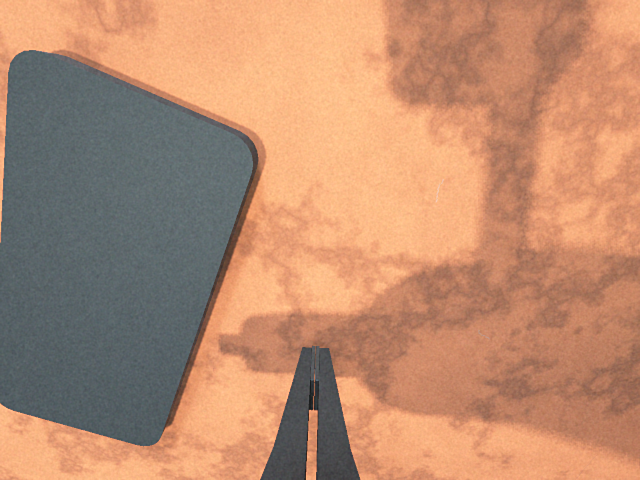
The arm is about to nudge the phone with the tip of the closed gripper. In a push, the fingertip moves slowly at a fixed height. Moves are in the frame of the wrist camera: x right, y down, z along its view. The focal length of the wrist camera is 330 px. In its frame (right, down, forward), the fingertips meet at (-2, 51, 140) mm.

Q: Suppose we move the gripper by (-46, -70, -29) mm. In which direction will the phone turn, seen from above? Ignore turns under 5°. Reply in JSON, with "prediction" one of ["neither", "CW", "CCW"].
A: {"prediction": "CCW"}
